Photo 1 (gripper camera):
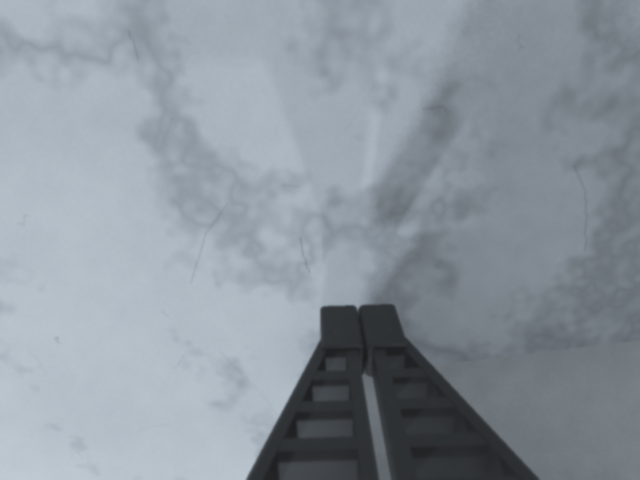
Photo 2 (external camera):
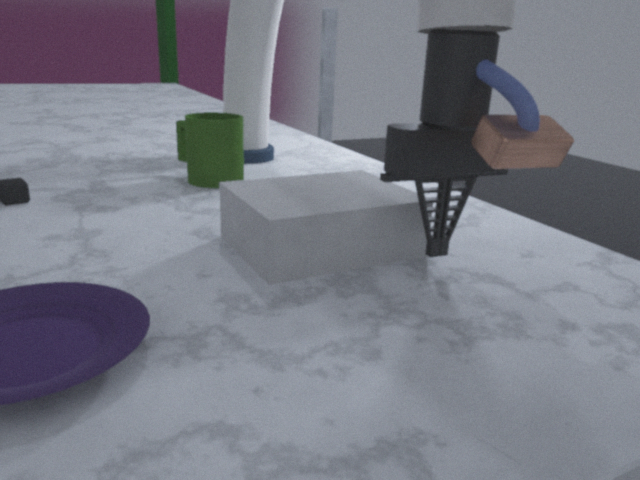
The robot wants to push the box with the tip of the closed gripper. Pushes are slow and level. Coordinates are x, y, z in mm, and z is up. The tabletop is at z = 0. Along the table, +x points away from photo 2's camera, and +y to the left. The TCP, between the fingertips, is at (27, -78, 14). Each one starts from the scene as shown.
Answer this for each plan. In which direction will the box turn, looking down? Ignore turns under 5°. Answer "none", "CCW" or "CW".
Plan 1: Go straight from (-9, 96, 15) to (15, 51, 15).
CCW
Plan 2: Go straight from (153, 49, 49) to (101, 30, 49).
none
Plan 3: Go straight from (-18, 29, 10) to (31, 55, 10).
CW
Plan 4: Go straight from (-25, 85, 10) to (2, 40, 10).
CCW
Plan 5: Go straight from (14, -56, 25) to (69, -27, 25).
CCW
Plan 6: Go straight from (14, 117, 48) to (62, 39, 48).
none
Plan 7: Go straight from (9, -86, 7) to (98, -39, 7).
CCW
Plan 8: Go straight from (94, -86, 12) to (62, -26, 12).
CW
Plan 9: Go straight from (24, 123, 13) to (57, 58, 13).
none
